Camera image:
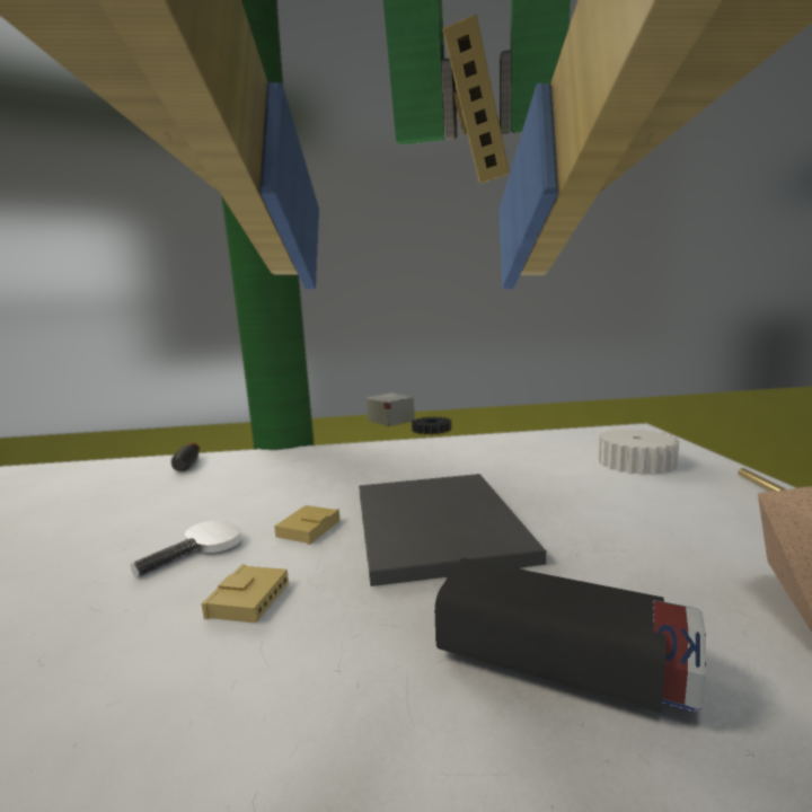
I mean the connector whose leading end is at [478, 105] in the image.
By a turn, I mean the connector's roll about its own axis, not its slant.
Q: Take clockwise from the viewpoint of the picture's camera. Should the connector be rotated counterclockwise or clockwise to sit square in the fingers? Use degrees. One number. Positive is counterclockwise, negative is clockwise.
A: -13

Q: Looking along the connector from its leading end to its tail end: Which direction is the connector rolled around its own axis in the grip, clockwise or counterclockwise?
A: Counterclockwise
